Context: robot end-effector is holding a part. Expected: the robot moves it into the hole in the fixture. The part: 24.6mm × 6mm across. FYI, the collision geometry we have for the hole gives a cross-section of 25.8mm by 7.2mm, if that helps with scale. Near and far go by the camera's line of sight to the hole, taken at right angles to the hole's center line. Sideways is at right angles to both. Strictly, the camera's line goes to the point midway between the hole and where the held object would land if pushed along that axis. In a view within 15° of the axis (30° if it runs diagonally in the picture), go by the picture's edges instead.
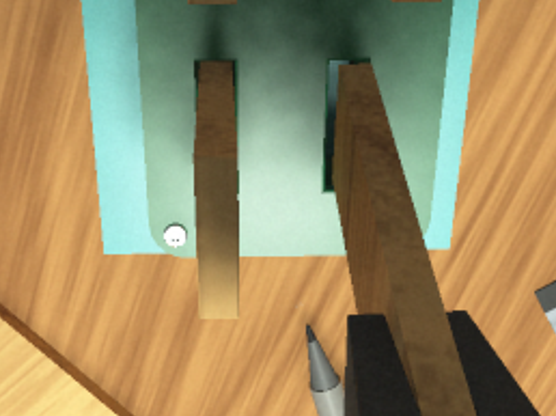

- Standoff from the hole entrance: 0.0031 m
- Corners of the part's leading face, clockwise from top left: (338, 64), (371, 63), (361, 177), (332, 178)
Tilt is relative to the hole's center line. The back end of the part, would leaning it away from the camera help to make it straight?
No
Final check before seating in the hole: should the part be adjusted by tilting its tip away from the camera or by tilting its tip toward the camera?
It should be adjusted by tilting its tip 12.5° away from the camera.
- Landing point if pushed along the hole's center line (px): (348, 119)
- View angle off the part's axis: 30.9°
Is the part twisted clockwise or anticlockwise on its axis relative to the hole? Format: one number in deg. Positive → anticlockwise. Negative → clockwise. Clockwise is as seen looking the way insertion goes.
1.2
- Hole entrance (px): (345, 127)
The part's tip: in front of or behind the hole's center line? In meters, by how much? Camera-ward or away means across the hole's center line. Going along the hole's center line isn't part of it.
In front, 0.0012 m
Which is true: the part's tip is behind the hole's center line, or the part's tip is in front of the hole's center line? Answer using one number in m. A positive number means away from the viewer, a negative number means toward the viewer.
-0.0012
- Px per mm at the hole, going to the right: 5.2
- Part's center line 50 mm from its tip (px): (390, 293)
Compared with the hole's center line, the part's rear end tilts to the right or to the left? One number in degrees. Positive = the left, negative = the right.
6.6
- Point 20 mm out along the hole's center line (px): (360, 159)
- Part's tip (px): (350, 123)
